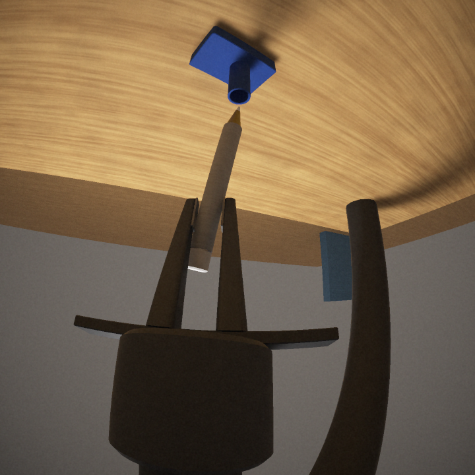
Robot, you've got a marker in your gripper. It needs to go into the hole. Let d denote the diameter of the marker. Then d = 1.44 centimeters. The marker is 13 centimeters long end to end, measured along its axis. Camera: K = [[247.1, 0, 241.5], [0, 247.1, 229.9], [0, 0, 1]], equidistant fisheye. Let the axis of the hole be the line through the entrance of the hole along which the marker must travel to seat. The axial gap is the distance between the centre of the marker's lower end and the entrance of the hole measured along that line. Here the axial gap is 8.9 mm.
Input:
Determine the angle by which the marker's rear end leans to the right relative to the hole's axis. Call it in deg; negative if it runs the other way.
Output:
-11
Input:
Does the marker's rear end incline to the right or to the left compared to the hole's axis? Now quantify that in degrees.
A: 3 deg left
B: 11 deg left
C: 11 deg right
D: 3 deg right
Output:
B
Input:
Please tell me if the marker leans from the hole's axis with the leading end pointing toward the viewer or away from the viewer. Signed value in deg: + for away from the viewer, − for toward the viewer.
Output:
-3
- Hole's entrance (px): (239,96)
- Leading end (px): (239,106)
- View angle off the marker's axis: 47 deg
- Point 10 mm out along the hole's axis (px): (238,104)
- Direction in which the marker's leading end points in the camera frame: [0.20, -0.95, 0.26]
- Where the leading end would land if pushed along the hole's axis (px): (239,99)
